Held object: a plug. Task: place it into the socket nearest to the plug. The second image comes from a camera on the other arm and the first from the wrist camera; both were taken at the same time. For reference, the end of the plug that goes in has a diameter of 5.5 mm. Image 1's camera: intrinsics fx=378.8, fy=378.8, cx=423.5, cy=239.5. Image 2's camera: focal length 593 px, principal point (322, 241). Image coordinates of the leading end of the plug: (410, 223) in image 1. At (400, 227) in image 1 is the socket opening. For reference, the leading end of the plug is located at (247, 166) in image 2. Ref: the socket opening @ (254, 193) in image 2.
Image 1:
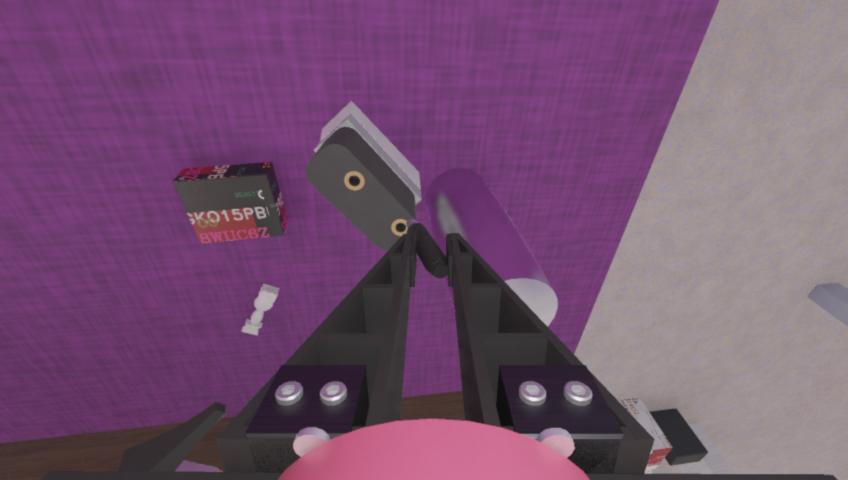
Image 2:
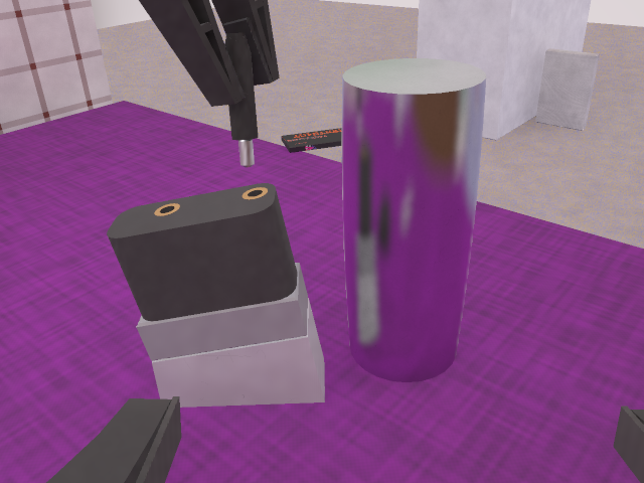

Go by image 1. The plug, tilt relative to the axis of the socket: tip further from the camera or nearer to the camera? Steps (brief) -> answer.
Tip at (410, 223)
30 mm back along its center line: (427, 250)
If it were straight, that would be at (411, 252)
The difference has a component of 1.5 px nearer to the camera
At about 1.93 px/mm, that's 1.5 / 1.93 = 0.8 mm
Its back end leans asin(0.8 / 30) = 2° that way, so its tip points further from the camera
Answer: further
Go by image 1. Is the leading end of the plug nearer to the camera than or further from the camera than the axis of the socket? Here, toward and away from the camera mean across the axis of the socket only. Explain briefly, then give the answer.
Image 1: tip at (410, 223), socket at (400, 227)
Image 2: tip at (247, 166), socket at (254, 193)
Let g be the gap along the axis, d the offset away from image 1's camera, and s the offset to the right in image 1
s ≈ 5.2 mm
In image 1 it looks -2.4 mm out along the axis: 0.45 g + 0.89 d - 0.03 s = -2.4
In image 2 it looks 10.9 mm out along the axis: 0.92 g - 0.31 d + 0.24 s = 10.9
Solving: g = 8.2 mm, d = -6.7 mm
Answer: nearer
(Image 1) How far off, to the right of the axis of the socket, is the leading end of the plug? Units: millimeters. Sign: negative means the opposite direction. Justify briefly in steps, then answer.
Tip at (410, 223), socket at (400, 227)
Gap along the axis ≈ 8.2 mm
Pushed straight in, it lands at (410, 216)
Its miss has a component of 9.7 px to the right
Scale that way ≈ 1.86 px/mm
Offset = 9.7 / 1.86 = 5.2 mm
Answer: 5.2
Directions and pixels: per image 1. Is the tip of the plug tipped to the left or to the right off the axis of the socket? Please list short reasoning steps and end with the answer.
Tip at (410, 223)
30 mm back along its center line: (427, 250)
If it were straight, that would be at (411, 252)
The difference has a component of 16.2 px to the right
At about 2.23 px/mm, that's 16.2 / 2.23 = 7.3 mm
Its back end leans asin(7.3 / 30) = 14° that way, so its tip points to the left
Answer: left
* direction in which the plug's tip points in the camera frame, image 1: [-0.28, -0.44, 0.85]
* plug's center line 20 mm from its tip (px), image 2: (242, 114)
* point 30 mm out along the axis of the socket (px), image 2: (234, 119)
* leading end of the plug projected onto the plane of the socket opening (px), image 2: (253, 185)
